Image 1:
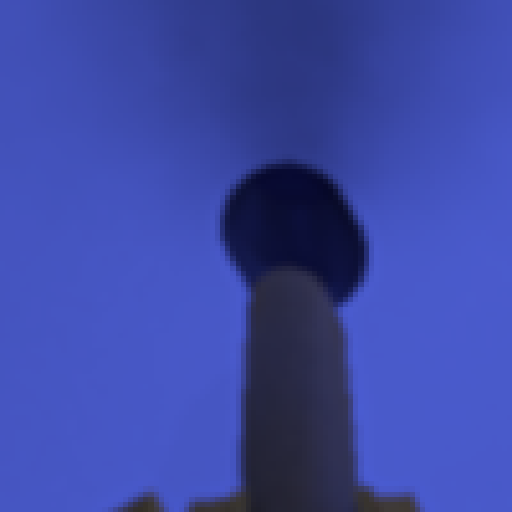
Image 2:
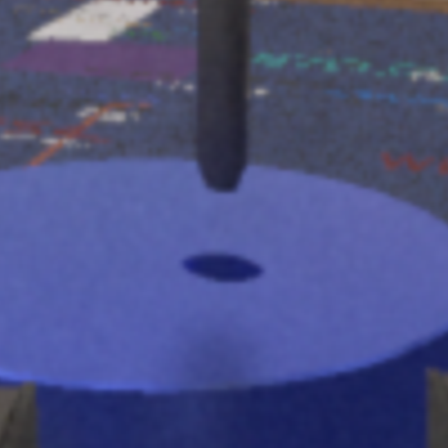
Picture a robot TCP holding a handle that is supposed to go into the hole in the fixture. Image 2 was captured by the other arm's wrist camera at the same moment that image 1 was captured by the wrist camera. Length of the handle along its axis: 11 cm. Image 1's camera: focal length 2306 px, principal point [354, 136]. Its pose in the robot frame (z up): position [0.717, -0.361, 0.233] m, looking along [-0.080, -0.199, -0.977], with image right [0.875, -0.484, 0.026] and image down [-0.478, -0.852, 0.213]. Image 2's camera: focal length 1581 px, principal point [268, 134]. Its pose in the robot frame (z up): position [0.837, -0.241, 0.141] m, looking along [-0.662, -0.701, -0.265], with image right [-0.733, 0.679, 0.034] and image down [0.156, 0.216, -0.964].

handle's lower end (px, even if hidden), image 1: [296, 307]
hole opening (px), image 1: [294, 241]
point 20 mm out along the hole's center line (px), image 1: [295, 316]
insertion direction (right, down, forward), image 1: [-0.03, -0.21, 0.98]
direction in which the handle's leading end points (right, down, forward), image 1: [-0.03, -0.22, 0.98]
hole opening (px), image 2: [222, 267]
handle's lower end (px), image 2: [220, 188]
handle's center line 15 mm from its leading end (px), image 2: [223, 85]
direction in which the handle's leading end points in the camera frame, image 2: [-0.03, 0.96, 0.26]
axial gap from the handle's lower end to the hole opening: 11.2 mm
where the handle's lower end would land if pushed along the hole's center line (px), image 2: [218, 262]
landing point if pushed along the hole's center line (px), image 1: [296, 265]
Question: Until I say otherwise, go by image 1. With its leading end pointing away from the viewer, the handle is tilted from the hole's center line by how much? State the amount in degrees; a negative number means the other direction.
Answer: 0
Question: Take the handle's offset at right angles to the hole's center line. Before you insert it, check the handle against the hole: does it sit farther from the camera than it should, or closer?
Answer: Farther
